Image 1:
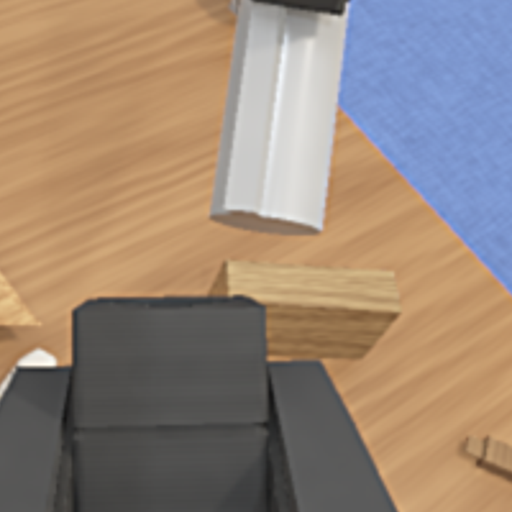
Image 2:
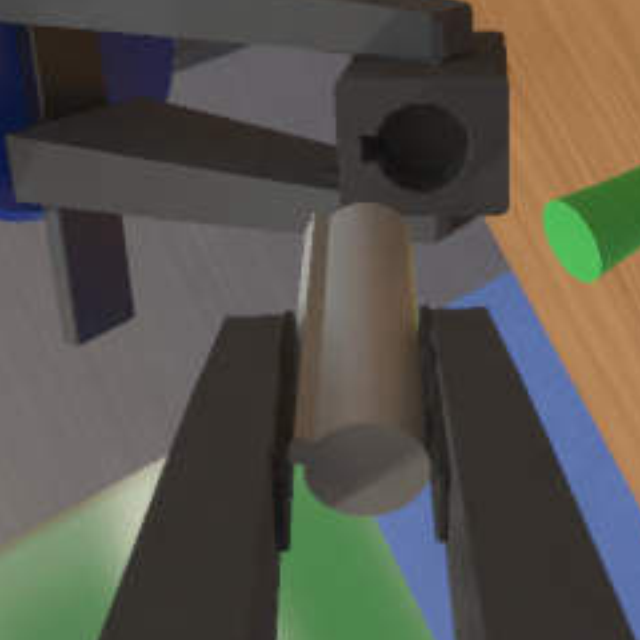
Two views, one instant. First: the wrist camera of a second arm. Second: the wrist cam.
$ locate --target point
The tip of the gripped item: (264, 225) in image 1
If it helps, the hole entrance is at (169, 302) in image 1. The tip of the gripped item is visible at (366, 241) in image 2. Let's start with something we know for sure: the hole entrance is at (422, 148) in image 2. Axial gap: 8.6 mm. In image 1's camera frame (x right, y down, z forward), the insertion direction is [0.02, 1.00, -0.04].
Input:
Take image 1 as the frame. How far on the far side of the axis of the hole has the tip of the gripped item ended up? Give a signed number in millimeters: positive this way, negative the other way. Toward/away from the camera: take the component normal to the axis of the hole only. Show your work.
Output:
Image 1: tip at (264, 225), hole at (169, 302)
Image 2: tip at (366, 241), hole at (422, 148)
Let g be the gap along the axis, d the offset away from image 1's camera, and s the offset to the right in image 1
s ≈ 10.8 mm
In image 1 it looks 8.1 mm out along the axis: 1.0 g + 0.06 d = 8.1
In image 2 it looks -4.8 mm across the axis (right is positive): 0.98 d + 0.18 s = -4.8
Solving: g = 8.5 mm, d = -6.9 mm
Answer: -6.9
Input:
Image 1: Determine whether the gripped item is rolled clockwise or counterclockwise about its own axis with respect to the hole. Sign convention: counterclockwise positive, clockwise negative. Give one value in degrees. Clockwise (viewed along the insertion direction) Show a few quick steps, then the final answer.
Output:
Across its tip, its midline runs from (213, 221) to (318, 229)
Matched to the hole, that would run from (209, 216) to (320, 233)
So it's rolled about 26° clockwise
Answer: -26
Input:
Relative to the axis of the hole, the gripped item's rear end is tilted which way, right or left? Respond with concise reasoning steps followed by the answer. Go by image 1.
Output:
Tip at (264, 225)
20 mm back along its center line: (287, 50)
If it were straight, that would be at (261, 42)
The difference has a component of 27.5 px right
At about 9.02 px/mm, that's 27.5 / 9.02 = 3.0 mm
Its rear end leans asin(3.0 / 20) = 9° that way, so its tip points left
Answer: Right
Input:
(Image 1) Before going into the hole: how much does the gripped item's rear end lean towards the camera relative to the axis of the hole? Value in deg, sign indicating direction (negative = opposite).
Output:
-7
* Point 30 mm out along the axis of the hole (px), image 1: (165, 44)
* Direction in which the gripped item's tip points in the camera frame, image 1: [-0.14, 0.98, -0.16]
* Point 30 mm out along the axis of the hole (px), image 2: (404, 232)
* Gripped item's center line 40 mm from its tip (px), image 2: (367, 461)
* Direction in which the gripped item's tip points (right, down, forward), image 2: [-0.05, -0.44, 0.90]
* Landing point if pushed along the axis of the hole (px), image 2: (373, 218)
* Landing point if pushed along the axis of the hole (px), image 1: (266, 304)
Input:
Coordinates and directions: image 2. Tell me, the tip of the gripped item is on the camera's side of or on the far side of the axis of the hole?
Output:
Far side
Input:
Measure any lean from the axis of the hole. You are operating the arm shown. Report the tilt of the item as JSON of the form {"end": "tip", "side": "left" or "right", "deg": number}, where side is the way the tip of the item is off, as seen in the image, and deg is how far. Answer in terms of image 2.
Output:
{"end": "tip", "side": "left", "deg": 9}
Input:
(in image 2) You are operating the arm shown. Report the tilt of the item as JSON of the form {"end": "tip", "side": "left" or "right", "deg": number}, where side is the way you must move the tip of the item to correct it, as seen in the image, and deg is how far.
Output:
{"end": "tip", "side": "right", "deg": 9}
